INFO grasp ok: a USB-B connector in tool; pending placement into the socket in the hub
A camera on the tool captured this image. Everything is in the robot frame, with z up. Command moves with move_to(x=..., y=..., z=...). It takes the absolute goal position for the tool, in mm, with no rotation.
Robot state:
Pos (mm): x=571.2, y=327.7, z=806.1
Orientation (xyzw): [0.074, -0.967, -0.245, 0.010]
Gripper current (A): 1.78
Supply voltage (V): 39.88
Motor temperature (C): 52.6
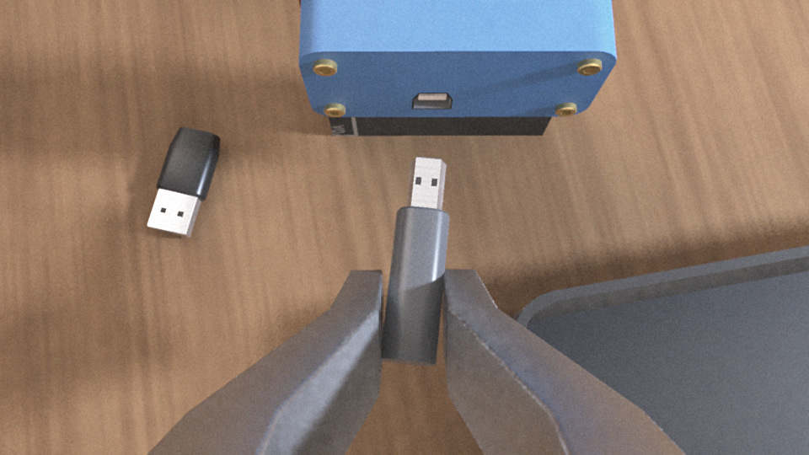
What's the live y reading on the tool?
327.7
